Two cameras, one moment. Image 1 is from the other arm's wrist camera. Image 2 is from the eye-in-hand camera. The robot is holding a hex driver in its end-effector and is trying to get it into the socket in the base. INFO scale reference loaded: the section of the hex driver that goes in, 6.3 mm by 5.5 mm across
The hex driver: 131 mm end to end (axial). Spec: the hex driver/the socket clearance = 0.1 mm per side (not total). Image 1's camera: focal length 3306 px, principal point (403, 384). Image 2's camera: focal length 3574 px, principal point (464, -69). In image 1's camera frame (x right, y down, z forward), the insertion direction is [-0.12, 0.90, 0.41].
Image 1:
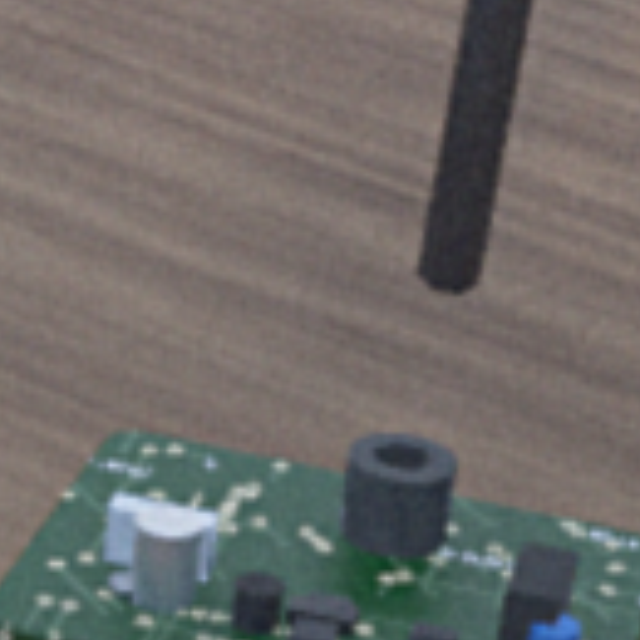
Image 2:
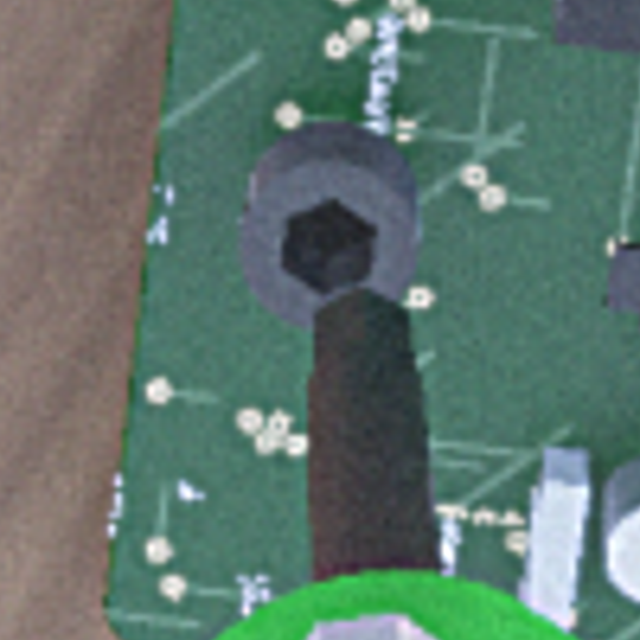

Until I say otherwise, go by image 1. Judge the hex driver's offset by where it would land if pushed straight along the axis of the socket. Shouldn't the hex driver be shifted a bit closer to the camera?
No
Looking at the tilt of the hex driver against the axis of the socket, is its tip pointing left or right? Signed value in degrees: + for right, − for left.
-2.5
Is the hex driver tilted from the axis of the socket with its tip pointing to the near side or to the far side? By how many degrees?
Far side, 2.9 degrees
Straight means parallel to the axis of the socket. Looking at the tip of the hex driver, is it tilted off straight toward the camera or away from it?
Away
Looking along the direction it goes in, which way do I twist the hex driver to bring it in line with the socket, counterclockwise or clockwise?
Twist it 7.5° clockwise.
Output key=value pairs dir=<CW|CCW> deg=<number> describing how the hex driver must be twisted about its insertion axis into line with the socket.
dir=CW deg=7.5
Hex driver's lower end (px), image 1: (447, 282)
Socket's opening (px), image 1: (403, 456)
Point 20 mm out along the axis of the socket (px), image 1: (427, 274)
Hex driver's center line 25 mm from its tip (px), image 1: (491, 45)
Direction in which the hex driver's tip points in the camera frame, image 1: [-0.16, 0.88, 0.46]
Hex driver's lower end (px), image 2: (361, 335)
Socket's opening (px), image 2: (328, 247)
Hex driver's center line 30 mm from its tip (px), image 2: (374, 531)
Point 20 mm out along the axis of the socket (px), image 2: (315, 365)
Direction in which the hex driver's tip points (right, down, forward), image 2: [-0.05, -0.20, 0.98]
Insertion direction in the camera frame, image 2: [0.00, -0.25, 0.97]
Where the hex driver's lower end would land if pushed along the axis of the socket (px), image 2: (370, 216)
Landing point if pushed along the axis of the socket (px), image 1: (421, 470)
